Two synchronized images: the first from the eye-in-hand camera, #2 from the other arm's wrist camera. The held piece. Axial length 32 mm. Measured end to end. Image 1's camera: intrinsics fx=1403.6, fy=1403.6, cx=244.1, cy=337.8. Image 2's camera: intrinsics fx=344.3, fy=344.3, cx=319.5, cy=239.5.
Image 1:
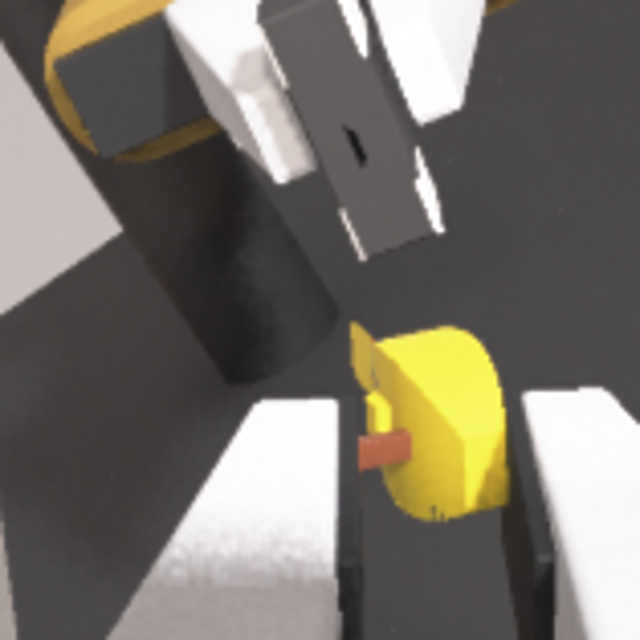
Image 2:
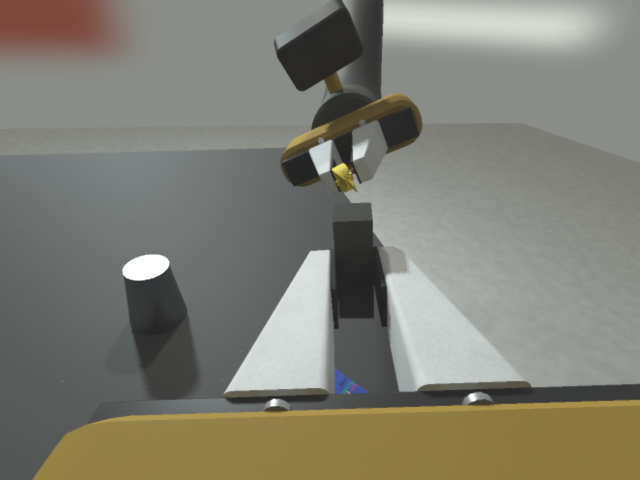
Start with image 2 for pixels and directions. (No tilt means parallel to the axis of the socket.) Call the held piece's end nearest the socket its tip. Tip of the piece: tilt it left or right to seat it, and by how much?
Left by 21°

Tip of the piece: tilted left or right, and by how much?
Right by 21°

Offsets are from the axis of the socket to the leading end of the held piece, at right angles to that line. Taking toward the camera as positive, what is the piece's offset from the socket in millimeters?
3.9 mm

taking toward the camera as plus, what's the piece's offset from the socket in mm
+3.9 mm
